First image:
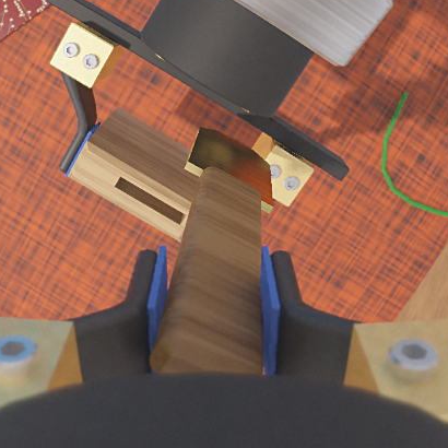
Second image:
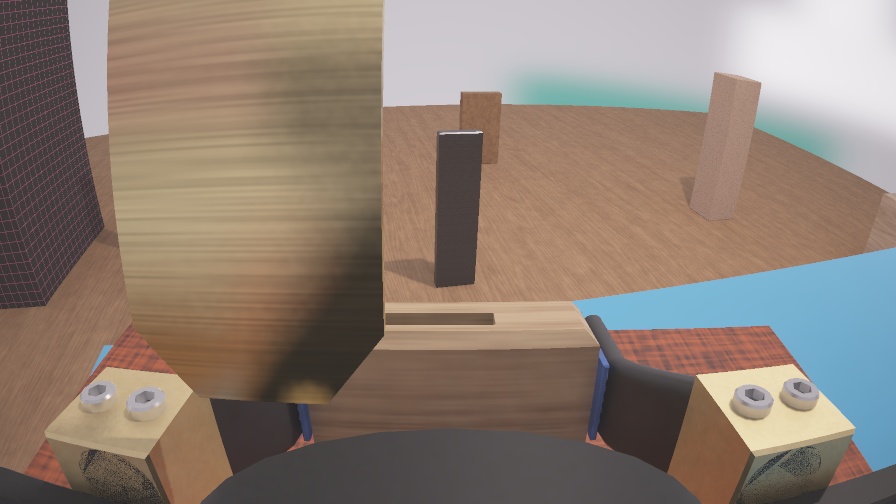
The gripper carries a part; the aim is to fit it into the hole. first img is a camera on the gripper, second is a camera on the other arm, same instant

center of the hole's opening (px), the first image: (150, 201)
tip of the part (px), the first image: (234, 141)
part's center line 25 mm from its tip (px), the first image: (231, 166)
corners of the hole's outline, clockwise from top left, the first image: (120, 176), (186, 215), (180, 225), (114, 186)
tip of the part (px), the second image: (262, 398)
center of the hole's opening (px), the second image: (412, 319)
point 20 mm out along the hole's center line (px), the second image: (408, 205)
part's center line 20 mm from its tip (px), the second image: (239, 204)
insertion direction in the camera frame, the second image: [0.00, 0.95, 0.30]
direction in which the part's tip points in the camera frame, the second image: [-0.02, 0.96, 0.27]
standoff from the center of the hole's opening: 8.5 mm
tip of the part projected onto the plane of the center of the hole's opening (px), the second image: (276, 460)
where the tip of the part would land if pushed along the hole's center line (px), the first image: (234, 135)
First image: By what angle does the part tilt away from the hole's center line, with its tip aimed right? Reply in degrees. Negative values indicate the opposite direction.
+2
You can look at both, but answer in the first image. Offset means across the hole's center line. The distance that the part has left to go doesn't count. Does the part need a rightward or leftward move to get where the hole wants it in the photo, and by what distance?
Leftward, 24.5 mm
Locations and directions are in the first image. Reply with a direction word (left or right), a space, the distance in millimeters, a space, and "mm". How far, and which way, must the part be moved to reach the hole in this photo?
left 24.5 mm
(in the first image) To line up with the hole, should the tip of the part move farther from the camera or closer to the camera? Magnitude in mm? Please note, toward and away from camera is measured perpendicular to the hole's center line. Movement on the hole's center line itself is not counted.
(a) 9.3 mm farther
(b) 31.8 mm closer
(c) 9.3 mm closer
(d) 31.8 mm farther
d
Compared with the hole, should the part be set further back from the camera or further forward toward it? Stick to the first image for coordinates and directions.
Further back
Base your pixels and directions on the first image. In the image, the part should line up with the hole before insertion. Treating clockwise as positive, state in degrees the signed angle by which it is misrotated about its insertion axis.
-4°
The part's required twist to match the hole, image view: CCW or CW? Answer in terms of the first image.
CW
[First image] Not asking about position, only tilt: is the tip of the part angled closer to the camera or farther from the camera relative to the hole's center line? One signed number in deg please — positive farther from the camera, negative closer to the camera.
-1
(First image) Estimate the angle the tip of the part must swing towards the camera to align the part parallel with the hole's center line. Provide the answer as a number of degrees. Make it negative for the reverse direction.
-1
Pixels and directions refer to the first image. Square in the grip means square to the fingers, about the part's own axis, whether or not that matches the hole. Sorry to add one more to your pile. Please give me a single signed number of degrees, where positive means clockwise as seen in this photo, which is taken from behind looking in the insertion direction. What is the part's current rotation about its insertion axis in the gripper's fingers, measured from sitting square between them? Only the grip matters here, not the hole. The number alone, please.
28
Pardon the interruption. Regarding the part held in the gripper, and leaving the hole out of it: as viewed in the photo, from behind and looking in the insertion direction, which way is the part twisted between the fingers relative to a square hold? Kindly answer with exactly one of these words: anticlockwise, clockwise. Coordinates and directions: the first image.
clockwise
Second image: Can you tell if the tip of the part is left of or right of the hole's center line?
left
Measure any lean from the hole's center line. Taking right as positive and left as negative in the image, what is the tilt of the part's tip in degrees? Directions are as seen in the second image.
-2°
